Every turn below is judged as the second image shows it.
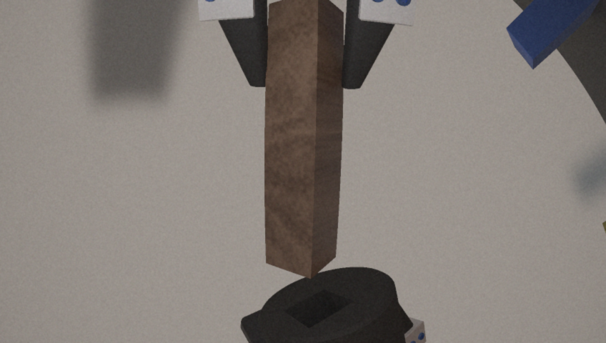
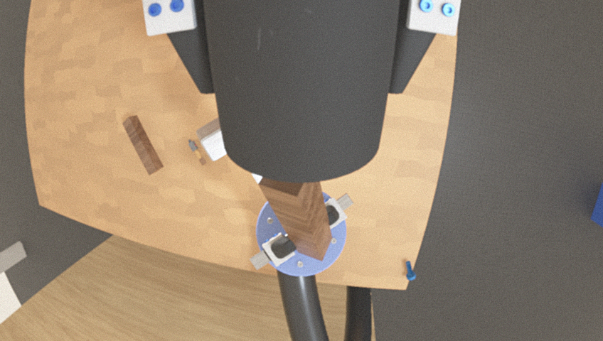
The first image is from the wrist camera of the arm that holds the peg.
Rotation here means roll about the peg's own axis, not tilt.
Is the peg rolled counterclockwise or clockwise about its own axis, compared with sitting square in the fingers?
counterclockwise

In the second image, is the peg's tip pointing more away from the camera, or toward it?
toward

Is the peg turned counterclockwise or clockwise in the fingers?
counterclockwise
